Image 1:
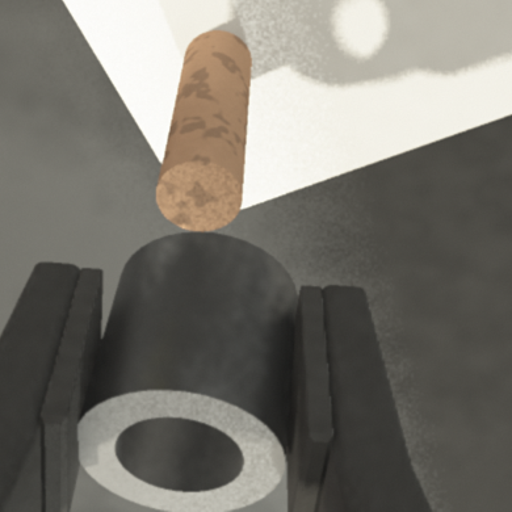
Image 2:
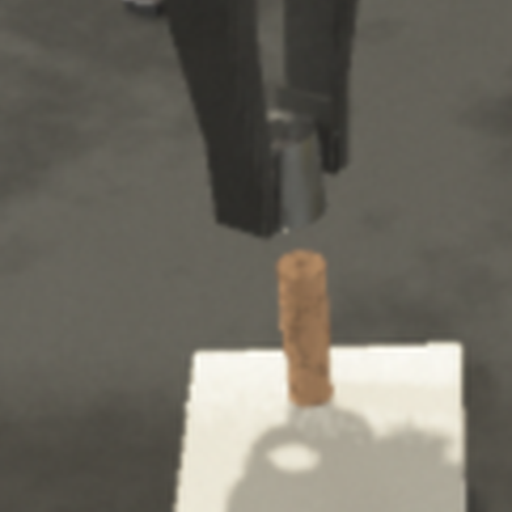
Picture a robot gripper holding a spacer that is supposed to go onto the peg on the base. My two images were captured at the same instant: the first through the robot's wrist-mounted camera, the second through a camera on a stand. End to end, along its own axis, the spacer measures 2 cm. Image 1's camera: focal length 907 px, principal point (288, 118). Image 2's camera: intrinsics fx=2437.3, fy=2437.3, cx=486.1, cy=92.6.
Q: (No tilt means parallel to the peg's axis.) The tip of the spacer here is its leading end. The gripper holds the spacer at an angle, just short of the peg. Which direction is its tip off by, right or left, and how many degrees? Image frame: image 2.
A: Right, 3 degrees

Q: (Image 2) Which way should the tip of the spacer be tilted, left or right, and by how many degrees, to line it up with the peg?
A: Left, 3 degrees

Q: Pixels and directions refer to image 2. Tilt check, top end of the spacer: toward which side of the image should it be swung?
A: Right

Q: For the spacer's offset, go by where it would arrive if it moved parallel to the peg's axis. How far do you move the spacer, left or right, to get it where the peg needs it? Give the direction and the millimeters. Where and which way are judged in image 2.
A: 3.1 mm right

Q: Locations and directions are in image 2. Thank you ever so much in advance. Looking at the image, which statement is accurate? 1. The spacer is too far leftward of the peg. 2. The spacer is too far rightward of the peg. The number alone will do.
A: 1

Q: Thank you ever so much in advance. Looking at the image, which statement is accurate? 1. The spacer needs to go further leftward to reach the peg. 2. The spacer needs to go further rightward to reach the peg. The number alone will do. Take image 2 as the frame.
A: 2

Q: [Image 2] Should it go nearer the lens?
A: No

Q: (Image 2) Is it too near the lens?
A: Yes

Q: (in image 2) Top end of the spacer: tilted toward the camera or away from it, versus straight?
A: Away

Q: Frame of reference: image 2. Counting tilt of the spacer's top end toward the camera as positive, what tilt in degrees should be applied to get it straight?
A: 6°
